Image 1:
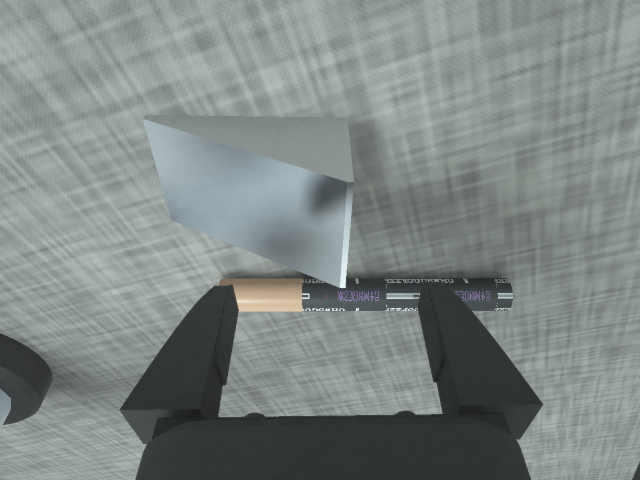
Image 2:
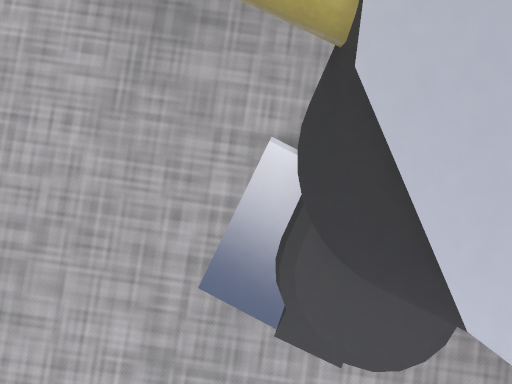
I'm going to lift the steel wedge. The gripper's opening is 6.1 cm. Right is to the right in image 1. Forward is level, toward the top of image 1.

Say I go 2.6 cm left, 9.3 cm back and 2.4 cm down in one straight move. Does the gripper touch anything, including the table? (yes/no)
no
